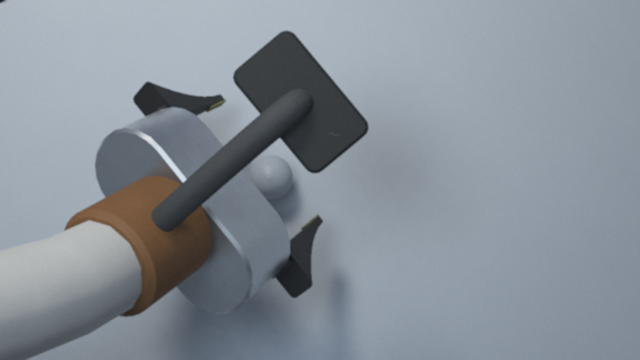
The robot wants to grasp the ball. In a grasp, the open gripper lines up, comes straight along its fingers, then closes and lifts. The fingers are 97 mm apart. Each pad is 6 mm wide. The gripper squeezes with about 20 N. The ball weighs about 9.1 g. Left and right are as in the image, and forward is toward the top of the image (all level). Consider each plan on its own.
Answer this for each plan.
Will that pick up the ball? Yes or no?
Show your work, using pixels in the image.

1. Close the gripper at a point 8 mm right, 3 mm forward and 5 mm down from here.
Open fingertips: (237, 99) and (327, 211)
Their height above the table: 37 mm
Way in: clear.
Between the pads: nothing. They close 10 mm to the side of it.
Answer: No

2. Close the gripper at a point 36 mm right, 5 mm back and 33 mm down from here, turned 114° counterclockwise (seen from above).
Open fingertips: (292, 229) and (355, 108)
Their height above the table: 9 mm
Way in: clear.
Between the pads: nothing. They close 17 mm to the side of it.
Answer: No

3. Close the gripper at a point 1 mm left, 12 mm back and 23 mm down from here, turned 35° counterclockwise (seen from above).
Open fingertips: (203, 159) and (337, 197)
Their height above the table: 19 mm
Way in: clear.
The fingers overlap it by 12 mm from their tips.
Width at the pads: 29 mm
Once gripped, the pads press on it about 15° from head-on.
Weight: about 9.1 g
Center of mass: (270, 176)
The pads can hold that.
Answer: Yes

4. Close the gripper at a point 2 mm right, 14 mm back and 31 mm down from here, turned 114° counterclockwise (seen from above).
Open fingertips: (244, 241) and (307, 119)
Their height above the table: 11 mm
Way in: clear.
The fingers overlap it by 16 mm from their tips.
Width at the pads: 29 mm
Once gripped, the pads press on it about 15° from head-on.
Weight: about 9.1 g
Center of mass: (270, 176)
The pads can hold that.
Answer: Yes

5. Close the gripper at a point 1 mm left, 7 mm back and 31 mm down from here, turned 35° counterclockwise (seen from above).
Open fingertips: (206, 152) and (337, 190)
Their height above the table: 11 mm
Way in: clear.
The fingers overlap it by 21 mm from their tips.
Width at the pads: 30 mm
Once gripped, the pads press on it head-on.
Weight: about 9.1 g
Center of mass: (270, 176)
The pads can hold that.
Answer: Yes
